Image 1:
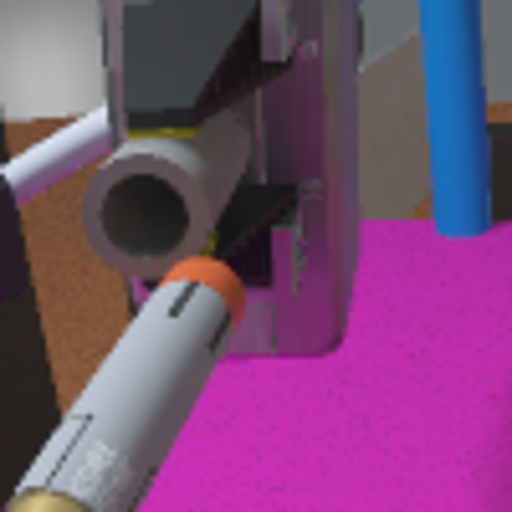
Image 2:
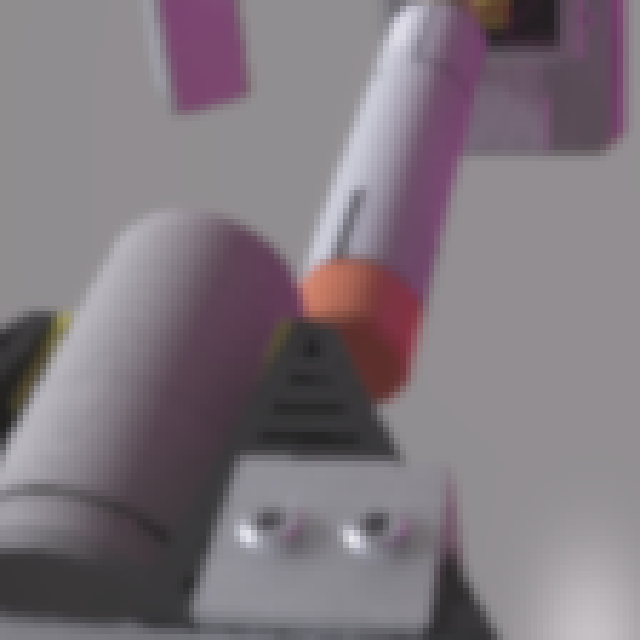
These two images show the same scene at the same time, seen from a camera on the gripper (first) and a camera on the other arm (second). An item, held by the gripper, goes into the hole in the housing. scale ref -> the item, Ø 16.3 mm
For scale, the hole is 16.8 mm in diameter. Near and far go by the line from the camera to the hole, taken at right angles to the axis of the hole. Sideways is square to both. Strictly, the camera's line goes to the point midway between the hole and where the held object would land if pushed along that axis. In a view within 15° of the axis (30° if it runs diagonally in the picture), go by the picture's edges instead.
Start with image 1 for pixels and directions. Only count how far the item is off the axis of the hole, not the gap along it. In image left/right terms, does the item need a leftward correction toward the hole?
Yes
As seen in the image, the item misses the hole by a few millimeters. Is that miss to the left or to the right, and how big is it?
To the right, 17.2 mm
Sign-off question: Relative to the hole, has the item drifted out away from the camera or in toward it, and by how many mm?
Out away from the camera, 7.0 mm
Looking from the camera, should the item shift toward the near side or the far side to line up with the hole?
Near side
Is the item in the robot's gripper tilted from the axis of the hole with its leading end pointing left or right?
Right
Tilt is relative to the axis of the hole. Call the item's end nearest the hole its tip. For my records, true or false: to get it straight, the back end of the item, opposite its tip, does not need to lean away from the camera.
True
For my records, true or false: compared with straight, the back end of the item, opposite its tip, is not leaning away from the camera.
False
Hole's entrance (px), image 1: [144, 217]
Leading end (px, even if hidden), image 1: [205, 296]
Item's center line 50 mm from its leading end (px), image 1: [116, 439]
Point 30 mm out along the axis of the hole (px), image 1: [101, 280]
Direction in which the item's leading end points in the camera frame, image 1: [0.09, -0.54, 0.83]
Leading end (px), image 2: [344, 366]
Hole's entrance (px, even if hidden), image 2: [204, 299]
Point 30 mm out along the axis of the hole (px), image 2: [264, 167]
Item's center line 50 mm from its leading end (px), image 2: [411, 129]
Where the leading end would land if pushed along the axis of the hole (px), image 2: [342, 373]
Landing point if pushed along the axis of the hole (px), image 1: [207, 293]
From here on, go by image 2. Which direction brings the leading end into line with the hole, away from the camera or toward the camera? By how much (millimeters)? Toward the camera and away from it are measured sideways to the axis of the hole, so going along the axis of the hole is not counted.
Toward, 3.2 mm
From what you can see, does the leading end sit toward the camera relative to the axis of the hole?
No
